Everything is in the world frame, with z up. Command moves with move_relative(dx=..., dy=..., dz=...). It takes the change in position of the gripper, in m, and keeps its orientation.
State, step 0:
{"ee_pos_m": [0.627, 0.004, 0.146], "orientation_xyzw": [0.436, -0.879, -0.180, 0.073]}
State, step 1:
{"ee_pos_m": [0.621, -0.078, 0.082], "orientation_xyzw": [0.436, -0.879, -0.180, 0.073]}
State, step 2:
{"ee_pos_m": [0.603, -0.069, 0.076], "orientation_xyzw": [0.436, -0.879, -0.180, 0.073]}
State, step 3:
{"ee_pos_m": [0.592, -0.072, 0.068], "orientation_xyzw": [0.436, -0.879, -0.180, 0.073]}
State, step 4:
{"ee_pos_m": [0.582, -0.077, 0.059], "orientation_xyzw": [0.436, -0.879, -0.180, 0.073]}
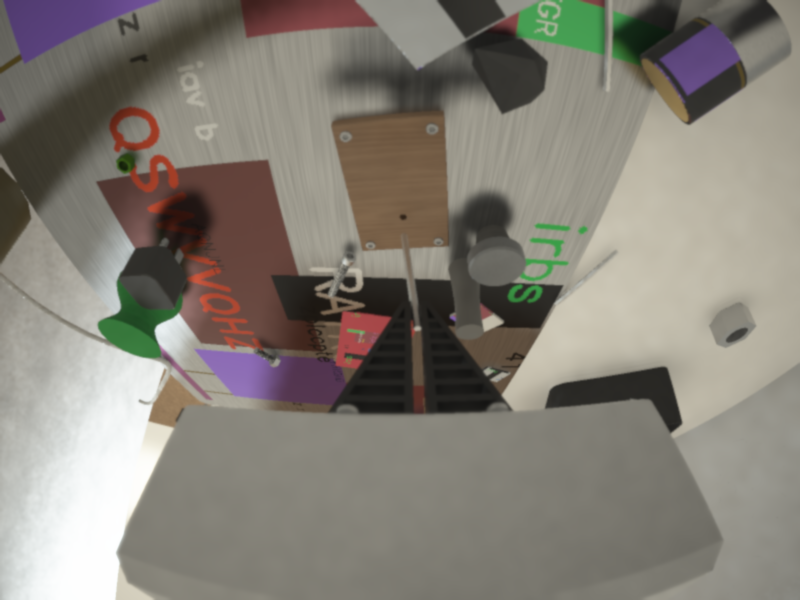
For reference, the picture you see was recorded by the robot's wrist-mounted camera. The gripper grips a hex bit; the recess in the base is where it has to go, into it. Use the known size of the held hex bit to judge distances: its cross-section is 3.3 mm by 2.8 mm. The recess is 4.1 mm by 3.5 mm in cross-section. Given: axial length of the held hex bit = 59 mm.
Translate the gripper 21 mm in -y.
move_relative(dx=0.000, dy=-0.021, dz=0.000)

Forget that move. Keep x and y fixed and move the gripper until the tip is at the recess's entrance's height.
move_relative(dx=0.000, dy=0.000, dz=-0.008)
